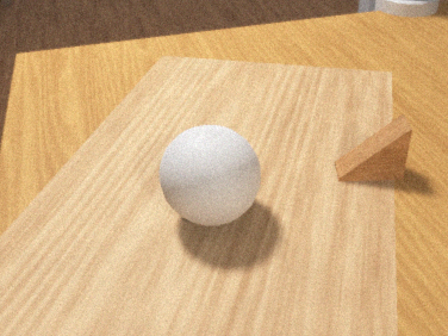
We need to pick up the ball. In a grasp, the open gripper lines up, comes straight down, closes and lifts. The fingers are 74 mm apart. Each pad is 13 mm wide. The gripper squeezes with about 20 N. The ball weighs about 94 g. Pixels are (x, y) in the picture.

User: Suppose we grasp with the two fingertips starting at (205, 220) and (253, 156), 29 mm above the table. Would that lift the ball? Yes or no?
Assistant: Yes
